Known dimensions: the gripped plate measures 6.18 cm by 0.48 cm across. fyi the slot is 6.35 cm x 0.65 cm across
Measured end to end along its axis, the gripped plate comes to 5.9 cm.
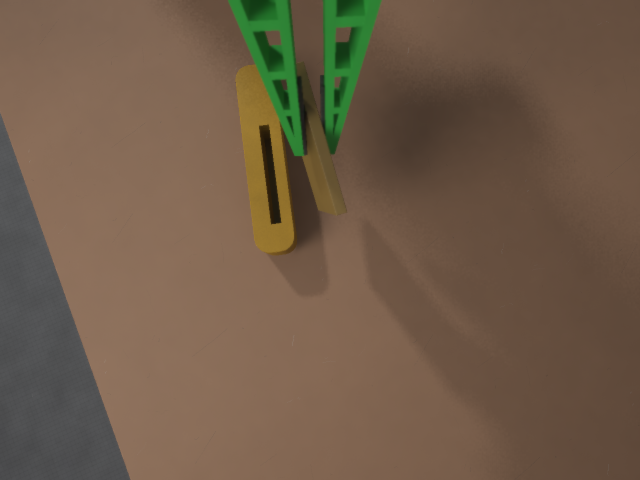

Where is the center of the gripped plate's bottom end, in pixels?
[306, 156]
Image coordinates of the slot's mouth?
[269, 173]
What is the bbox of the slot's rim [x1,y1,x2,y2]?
[258, 124, 281, 224]
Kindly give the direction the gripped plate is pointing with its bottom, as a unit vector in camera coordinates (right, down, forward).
[-0.13, -0.12, 0.98]
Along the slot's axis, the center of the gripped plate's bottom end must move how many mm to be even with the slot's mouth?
22.1 mm
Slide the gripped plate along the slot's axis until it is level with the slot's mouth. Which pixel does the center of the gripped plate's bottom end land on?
[307, 168]
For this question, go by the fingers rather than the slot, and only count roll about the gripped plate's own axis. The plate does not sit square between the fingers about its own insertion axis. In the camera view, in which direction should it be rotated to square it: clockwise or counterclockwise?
Clockwise
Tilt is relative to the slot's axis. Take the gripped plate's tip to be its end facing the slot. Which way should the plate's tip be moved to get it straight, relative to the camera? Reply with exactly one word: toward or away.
toward
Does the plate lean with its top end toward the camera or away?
toward
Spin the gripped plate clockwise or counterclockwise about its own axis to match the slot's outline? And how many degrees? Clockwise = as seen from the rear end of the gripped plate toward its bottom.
10° clockwise
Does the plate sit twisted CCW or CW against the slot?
It sits twisted 10° CCW.
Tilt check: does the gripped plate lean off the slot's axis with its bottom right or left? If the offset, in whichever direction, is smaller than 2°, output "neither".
Left
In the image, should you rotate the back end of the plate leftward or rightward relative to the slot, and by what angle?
Leftward, 4°
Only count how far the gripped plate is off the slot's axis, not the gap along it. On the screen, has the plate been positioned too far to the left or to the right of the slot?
It has been positioned too far to the right.
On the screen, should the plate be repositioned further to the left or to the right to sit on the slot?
It should be repositioned further to the left.
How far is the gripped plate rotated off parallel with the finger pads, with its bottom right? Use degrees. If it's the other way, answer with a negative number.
-8
